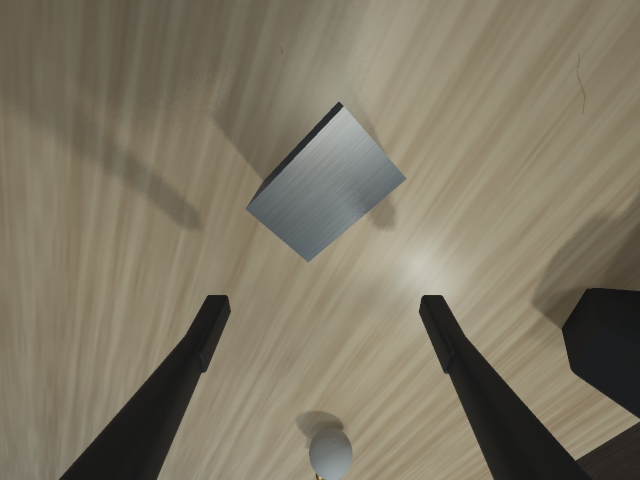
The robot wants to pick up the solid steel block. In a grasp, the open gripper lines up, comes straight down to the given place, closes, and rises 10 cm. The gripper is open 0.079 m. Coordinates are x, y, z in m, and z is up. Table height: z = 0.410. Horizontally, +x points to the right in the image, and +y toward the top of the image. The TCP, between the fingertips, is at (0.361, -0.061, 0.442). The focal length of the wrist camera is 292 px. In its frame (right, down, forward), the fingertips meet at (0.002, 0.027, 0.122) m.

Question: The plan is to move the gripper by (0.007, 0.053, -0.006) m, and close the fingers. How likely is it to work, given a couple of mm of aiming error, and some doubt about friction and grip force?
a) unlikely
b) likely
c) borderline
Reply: b

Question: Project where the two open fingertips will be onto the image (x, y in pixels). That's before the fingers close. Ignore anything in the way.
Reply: (231, 175) and (458, 174)

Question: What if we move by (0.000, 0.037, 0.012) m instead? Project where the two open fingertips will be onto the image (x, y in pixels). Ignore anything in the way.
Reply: (202, 239) and (449, 238)

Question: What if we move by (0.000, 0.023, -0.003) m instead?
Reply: (223, 252) and (426, 252)

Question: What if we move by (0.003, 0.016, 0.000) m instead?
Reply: (230, 271) and (433, 271)

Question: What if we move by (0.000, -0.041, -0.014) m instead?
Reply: (248, 346) and (399, 347)

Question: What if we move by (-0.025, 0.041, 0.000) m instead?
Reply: (142, 211) and (366, 211)

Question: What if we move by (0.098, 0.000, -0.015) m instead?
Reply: (452, 284) and (626, 284)

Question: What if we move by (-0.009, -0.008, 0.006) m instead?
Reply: (205, 328) and (398, 329)
